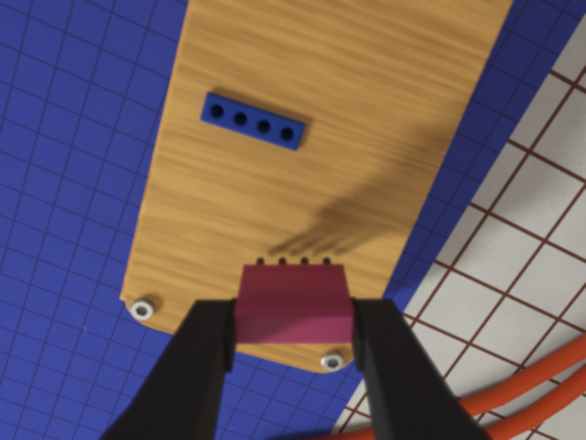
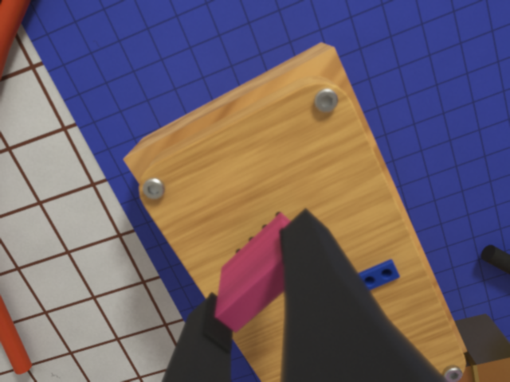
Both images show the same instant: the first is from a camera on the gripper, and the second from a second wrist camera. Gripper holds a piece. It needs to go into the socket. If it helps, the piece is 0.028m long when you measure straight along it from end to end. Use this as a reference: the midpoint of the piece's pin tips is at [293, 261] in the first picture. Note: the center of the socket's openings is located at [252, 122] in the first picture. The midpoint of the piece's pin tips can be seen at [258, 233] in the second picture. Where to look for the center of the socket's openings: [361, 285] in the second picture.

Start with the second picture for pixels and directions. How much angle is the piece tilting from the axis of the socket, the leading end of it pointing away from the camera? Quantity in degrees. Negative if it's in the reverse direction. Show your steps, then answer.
If it were straight, the piece would be seen about 27° from end-on
It's seen about 27° from end-on
Its rear end leans 27 - 27 = 0°
So: 0
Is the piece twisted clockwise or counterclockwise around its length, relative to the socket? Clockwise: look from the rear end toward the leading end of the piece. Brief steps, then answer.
Across its leading end, its midline runs from [237, 254] to [281, 212]
Matched to the socket, that would run from [230, 246] to [287, 220]
So it's rolled about 18° counterclockwise
So: Counterclockwise
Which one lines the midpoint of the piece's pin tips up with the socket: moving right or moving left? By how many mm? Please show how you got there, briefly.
Leading end at [258, 233], socket at [361, 285]
Gap along the axis ≈ 0.1 mm
Pushed straight in, it lands at [258, 233]
Its miss has a component of 87.8 px left
Scale that way ≈ 3.67 px/mm
Offset = 87.8 / 3.67 = 23.9 mm
So: Right, 23.9 mm
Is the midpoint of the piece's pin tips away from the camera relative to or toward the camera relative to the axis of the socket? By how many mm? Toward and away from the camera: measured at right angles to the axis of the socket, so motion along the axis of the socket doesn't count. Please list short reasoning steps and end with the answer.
Leading end at [258, 233], socket at [361, 285]
Gap along the axis ≈ 0.1 mm
Pushed straight in, it lands at [258, 233]
Its miss has a component of 72.1 px toward the camera
Scale that way ≈ 3.19 px/mm
Offset = 72.1 / 3.19 = 22.6 mm
So: Toward, 22.6 mm
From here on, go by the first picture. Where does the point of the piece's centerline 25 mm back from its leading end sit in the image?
[293, 320]
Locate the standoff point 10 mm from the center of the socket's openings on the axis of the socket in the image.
[248, 132]
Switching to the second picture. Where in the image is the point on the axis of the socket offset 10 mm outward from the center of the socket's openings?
[369, 306]
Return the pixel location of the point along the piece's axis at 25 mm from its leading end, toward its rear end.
[260, 286]
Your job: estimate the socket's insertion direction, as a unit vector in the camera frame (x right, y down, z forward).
[0.00, -0.36, 0.93]
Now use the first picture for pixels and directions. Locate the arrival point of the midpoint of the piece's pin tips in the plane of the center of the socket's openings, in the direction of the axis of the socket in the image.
[293, 260]
